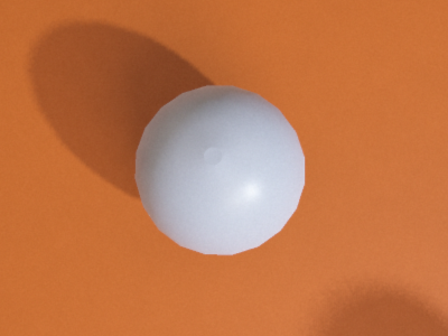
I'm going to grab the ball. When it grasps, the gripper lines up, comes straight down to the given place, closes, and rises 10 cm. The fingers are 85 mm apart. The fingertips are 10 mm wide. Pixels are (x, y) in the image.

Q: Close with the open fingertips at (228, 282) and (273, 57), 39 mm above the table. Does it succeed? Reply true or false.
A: true
